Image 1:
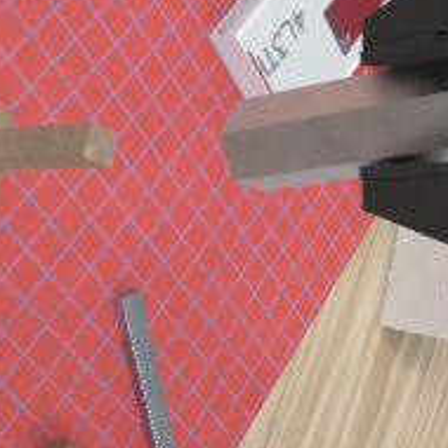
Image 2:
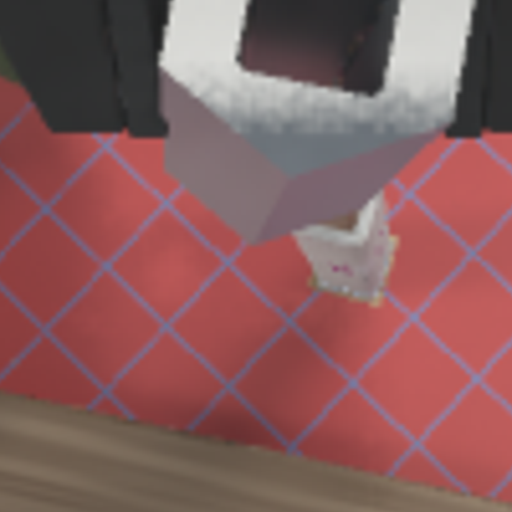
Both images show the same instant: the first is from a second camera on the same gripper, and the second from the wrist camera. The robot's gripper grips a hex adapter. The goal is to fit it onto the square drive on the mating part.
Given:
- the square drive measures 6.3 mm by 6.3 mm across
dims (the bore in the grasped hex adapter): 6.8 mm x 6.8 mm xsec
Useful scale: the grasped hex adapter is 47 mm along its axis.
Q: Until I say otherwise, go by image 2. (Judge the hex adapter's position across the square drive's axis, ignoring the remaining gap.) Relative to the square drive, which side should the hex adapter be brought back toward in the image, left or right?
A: Right
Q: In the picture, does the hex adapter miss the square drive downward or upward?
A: It misses downward in the picture.
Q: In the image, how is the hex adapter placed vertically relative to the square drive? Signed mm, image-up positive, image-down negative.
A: -5 mm
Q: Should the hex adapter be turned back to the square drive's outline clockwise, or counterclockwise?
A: clockwise
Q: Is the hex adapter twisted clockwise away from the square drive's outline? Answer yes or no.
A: No
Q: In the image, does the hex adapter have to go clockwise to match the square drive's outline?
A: Yes.
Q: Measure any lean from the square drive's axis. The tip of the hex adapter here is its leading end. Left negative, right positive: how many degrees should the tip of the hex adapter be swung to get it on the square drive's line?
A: 6°
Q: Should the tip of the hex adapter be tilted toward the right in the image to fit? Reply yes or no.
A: yes
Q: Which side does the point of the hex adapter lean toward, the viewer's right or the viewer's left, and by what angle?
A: The viewer's left, 6°
